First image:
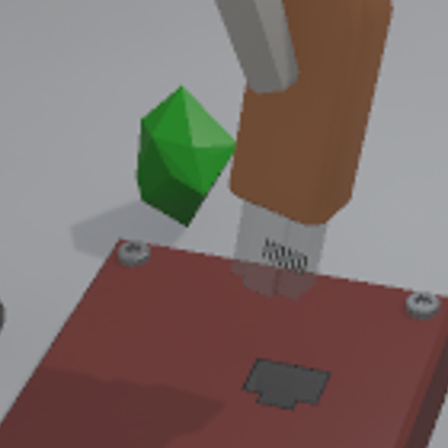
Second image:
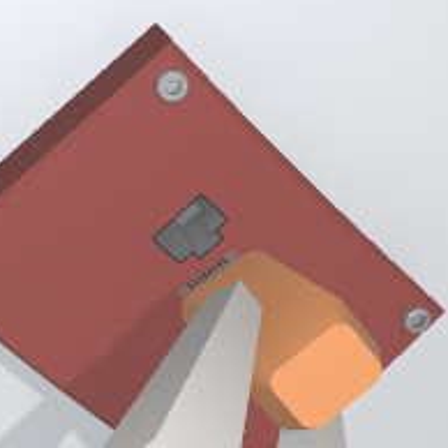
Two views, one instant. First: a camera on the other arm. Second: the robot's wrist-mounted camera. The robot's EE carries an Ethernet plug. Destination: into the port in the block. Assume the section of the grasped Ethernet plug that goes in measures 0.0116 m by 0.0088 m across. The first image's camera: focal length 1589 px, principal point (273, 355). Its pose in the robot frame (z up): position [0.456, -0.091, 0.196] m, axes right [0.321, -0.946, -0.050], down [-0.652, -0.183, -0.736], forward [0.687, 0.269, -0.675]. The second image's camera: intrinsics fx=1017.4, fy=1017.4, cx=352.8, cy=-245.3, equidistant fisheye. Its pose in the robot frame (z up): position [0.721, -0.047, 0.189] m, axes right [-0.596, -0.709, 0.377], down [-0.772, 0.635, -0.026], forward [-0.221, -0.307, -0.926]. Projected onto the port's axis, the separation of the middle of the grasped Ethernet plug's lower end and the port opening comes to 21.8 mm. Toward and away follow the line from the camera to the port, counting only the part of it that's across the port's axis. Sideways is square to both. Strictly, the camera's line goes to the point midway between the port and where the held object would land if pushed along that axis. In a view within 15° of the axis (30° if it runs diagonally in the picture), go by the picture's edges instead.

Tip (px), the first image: (272, 278)
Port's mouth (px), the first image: (286, 381)
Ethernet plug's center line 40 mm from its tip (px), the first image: (319, 43)
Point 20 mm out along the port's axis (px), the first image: (280, 288)
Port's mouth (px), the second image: (190, 229)
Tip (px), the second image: (215, 285)
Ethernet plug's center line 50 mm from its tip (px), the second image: (320, 371)
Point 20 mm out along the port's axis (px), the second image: (218, 276)
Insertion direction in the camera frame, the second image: [-0.38, 0.03, 0.93]
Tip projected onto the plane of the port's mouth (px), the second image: (185, 233)
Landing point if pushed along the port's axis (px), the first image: (279, 379)
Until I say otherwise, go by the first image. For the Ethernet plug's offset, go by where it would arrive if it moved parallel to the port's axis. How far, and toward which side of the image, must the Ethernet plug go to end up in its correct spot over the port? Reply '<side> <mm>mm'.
right 1.1mm
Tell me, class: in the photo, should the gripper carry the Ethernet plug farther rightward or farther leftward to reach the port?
It should carry it farther rightward.
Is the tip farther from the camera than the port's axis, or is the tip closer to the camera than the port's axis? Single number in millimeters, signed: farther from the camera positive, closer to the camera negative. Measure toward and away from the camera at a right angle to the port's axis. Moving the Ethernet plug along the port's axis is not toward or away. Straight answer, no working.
+0.5
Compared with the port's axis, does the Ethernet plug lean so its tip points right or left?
Left
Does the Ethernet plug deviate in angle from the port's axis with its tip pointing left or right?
Left
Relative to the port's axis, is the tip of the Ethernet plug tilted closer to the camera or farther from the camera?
Closer
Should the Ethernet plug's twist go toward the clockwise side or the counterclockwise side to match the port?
counterclockwise
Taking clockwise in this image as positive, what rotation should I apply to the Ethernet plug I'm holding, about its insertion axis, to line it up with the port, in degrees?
-10°
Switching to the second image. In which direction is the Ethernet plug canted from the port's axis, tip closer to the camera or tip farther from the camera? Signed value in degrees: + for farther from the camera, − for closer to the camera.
+13
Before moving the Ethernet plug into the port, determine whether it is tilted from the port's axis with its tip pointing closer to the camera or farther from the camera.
Farther
